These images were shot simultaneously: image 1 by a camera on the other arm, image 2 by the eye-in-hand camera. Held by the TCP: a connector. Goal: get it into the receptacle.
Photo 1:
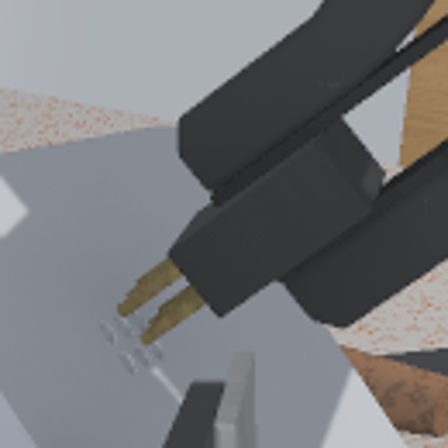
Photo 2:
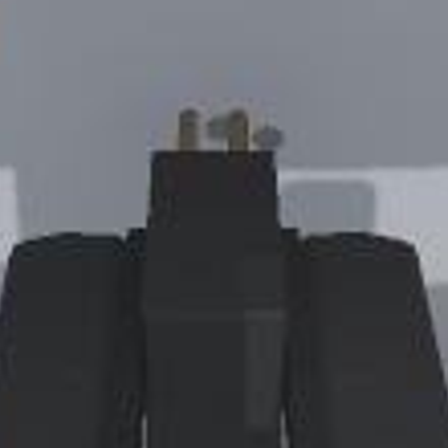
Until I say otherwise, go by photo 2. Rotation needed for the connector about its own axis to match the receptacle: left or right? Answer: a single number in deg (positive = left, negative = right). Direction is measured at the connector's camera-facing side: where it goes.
-14

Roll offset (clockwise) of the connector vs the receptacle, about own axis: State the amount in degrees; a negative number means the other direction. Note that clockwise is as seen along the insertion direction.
-14
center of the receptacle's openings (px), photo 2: (232, 174)
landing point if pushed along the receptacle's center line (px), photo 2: (213, 147)

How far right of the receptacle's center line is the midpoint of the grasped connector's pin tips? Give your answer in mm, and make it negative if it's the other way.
-1.4

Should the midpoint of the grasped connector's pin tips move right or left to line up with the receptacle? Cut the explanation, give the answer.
right
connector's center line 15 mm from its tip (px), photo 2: (213, 276)
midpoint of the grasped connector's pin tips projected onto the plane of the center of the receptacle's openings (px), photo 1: (130, 320)
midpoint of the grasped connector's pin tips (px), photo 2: (213, 158)
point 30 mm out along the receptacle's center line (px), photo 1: (374, 167)
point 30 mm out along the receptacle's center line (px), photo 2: (240, 436)
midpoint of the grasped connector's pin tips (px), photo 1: (142, 312)
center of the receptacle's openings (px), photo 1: (133, 340)

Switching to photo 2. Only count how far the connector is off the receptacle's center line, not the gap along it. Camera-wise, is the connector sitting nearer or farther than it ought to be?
nearer

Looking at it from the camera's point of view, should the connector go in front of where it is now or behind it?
behind
